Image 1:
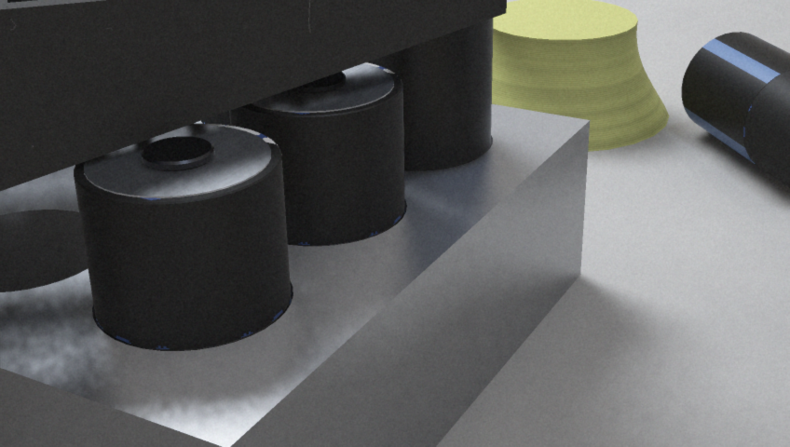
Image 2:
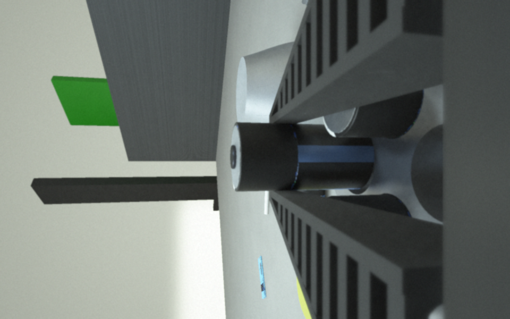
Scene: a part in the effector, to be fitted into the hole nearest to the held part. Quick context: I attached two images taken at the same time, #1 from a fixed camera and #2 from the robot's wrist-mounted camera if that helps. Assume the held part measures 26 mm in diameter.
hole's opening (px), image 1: (418, 139)
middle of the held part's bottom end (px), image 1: (417, 143)
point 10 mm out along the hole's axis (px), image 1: (417, 86)
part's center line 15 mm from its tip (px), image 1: (416, 61)
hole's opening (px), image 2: (355, 162)
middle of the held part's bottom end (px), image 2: (356, 157)
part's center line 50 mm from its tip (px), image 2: (234, 156)
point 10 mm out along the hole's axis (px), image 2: (333, 162)
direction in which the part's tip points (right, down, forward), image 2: [0.98, 0.00, 0.20]
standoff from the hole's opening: 0.2 mm
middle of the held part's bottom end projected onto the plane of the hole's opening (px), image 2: (356, 157)
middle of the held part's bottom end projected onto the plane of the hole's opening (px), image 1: (417, 144)

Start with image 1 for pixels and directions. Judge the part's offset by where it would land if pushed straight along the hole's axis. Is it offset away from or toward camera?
Toward

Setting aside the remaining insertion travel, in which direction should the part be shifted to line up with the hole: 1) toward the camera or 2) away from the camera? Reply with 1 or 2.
2

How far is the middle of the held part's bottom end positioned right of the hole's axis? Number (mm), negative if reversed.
-0.1
